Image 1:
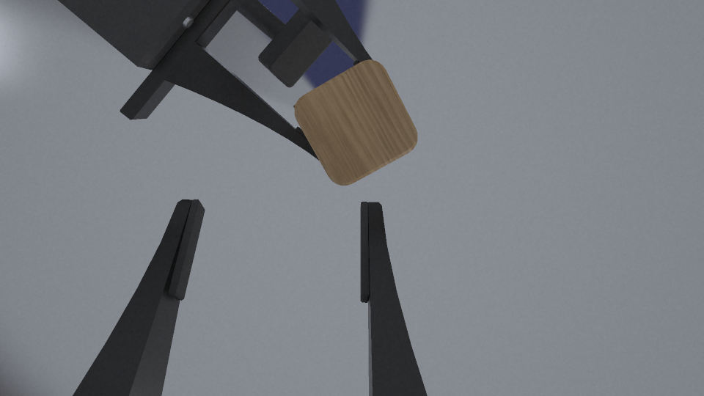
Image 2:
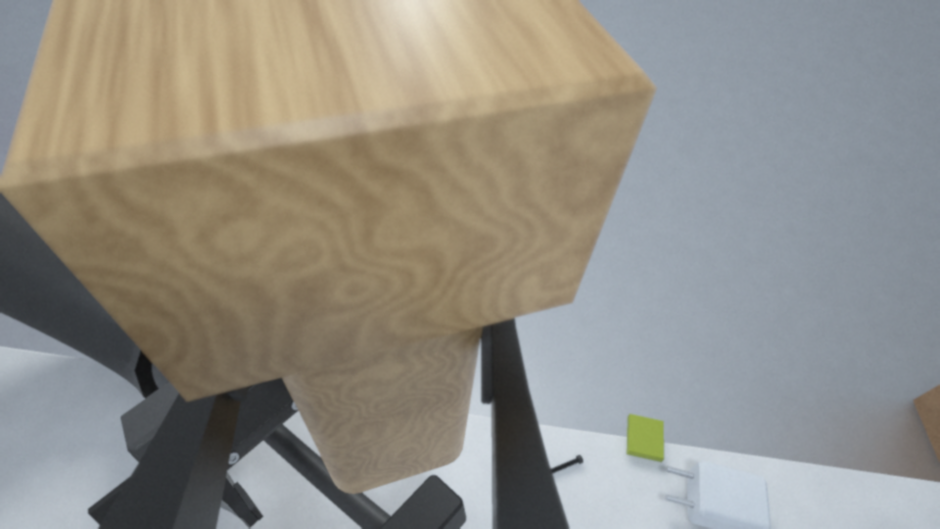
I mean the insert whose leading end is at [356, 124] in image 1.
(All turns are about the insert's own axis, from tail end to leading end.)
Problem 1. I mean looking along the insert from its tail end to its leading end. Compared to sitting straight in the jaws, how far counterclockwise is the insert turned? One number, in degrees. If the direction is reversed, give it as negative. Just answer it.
18.8

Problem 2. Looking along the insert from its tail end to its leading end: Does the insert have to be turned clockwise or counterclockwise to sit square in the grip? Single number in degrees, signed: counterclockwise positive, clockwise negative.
-18.8

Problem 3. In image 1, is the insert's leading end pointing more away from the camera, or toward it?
toward

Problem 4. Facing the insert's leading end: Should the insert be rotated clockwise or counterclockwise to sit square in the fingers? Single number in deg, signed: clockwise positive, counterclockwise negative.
-18.8

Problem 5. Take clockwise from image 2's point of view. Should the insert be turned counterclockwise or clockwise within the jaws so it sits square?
clockwise
